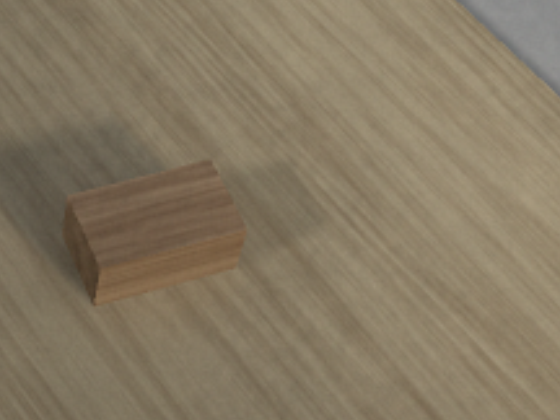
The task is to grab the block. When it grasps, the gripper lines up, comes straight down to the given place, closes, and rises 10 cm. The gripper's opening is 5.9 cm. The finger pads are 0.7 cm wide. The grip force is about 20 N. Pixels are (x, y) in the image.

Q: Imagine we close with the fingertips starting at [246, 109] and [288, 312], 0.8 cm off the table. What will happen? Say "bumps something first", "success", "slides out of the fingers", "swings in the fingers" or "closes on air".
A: closes on air
